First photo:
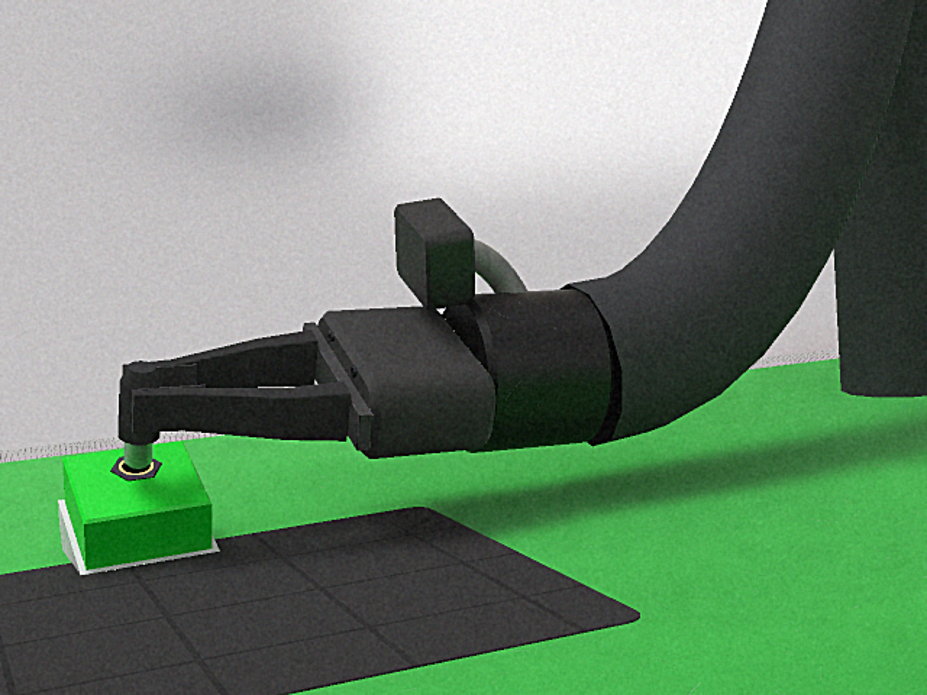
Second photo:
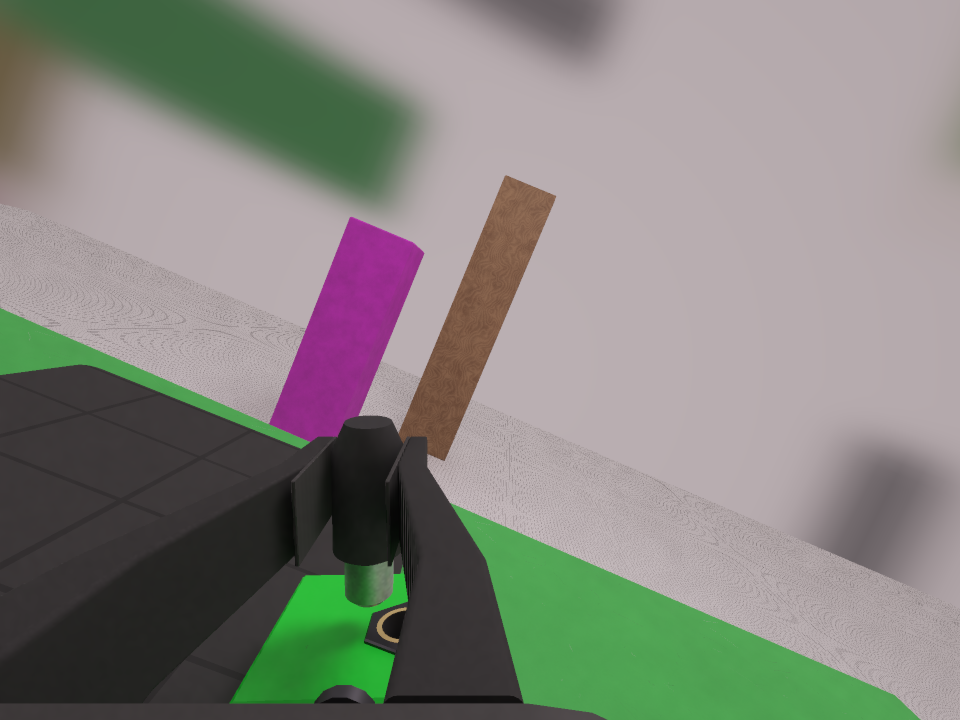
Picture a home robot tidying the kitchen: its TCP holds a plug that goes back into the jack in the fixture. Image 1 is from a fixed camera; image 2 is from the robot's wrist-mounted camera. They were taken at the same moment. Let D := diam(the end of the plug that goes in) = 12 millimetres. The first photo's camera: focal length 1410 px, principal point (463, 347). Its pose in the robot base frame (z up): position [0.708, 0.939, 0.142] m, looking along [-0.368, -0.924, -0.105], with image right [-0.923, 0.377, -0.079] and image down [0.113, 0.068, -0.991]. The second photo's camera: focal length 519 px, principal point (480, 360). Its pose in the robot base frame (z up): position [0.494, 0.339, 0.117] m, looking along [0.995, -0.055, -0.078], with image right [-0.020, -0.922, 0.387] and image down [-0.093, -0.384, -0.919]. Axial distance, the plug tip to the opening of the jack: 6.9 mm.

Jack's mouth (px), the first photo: (136, 465)
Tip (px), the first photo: (137, 464)
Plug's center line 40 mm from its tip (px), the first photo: (141, 379)
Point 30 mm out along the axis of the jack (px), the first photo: (134, 405)
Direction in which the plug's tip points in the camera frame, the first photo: [-0.13, 0.91, 0.40]
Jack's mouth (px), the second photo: (406, 624)
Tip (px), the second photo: (369, 596)
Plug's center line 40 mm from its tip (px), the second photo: (368, 446)
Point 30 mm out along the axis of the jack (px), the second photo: (404, 510)
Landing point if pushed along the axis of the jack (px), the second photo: (369, 622)
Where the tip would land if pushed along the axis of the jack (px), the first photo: (138, 477)
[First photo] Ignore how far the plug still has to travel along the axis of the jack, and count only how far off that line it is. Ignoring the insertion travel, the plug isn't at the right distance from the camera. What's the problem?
It's too close to the camera.
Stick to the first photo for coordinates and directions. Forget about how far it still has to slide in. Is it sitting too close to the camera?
Yes
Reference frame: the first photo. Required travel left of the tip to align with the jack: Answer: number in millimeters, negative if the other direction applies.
0.7
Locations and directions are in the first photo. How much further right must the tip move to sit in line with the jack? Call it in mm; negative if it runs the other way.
-0.7
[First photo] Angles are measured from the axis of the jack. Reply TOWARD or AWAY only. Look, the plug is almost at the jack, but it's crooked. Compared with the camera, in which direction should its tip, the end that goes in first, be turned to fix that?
AWAY
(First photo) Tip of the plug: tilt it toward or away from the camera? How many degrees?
Away, 2°
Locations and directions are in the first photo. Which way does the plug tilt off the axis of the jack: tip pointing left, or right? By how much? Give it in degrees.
Left, 3 degrees
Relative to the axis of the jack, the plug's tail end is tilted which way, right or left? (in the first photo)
Right
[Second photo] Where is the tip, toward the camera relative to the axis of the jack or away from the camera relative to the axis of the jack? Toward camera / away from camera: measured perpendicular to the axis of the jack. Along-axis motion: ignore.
Away
